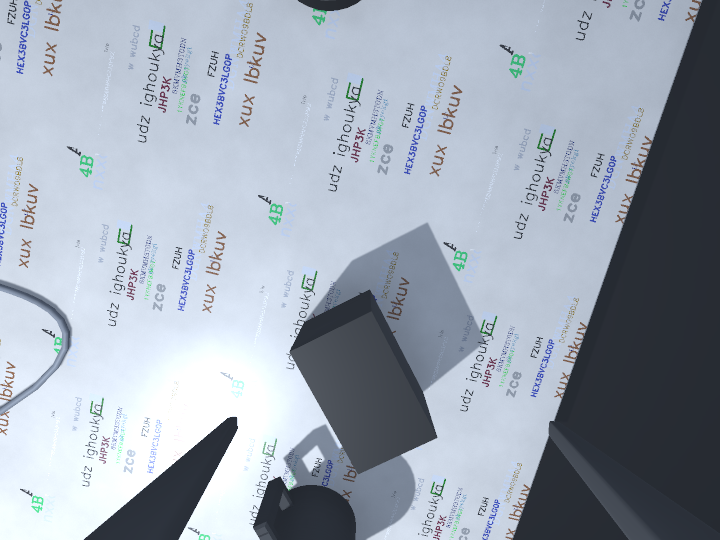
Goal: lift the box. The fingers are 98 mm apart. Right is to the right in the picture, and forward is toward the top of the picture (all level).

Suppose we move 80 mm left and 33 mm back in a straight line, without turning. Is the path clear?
Yes
